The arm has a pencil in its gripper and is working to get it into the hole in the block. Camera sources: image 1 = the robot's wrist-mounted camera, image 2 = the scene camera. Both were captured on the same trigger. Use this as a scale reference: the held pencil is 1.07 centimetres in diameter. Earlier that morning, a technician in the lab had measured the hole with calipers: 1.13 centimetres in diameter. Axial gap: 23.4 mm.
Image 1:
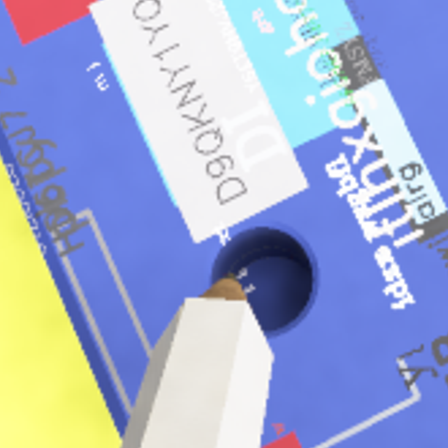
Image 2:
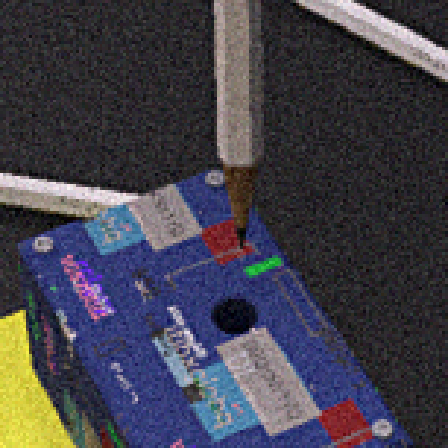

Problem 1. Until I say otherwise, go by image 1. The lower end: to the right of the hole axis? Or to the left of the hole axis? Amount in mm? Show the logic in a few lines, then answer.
Lower end at [231, 278], hole at [261, 278]
Gap along the axis ≈ 23.4 mm
Pushed straight in, it lands at [245, 302]
Its miss has a component of 15.7 px left
Scale that way ≈ 9.08 px/mm
Offset = 15.7 / 9.08 = 1.7 mm
Answer: left, 1.7 mm
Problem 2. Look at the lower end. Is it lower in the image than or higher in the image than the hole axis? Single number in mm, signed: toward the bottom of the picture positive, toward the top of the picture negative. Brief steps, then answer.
Lower end at [231, 278], hole at [261, 278]
Gap along the axis ≈ 23.4 mm
Pushed straight in, it lands at [245, 302]
Its miss has a component of 24.0 px toward the bottom of the picture
Scale that way ≈ 9.4 px/mm
Offset = 24.0 / 9.4 = 2.6 mm
Answer: +2.6
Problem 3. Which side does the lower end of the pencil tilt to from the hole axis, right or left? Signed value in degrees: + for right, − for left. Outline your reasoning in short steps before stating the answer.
Lower end at [231, 278]
30 mm back along its center line: [209, 369]
If it were straight, that would be at [208, 239]
The difference has a component of 2.5 px right
At about 11.49 px/mm, that's 2.5 / 11.49 = 0.2 mm
Its tail end leans asin(0.2 / 30) = 0° that way
Answer: 0
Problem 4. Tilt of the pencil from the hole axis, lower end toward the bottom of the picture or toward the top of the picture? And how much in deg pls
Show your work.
Lower end at [231, 278]
30 mm back along its center line: [209, 369]
If it were straight, that would be at [208, 239]
The difference has a component of 127.7 px toward the bottom of the picture
At about 11.93 px/mm, that's 127.7 / 11.93 = 10.7 mm
Its tail end leans asin(10.7 / 30) = 21° that way, so its lower end points toward the top of the picture
Answer: up, 21°
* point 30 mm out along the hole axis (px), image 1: [244, 243]
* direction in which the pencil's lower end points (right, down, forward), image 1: [0.00, 0.00, 1.00]
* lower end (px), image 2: [241, 247]
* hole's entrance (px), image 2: [235, 314]
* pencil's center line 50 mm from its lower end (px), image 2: [238, 59]
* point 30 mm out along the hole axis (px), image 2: [234, 237]
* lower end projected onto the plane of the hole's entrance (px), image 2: [241, 306]
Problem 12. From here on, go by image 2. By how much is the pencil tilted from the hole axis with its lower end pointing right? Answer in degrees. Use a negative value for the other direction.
+1
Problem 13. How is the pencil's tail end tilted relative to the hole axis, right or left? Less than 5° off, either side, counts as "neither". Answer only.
neither
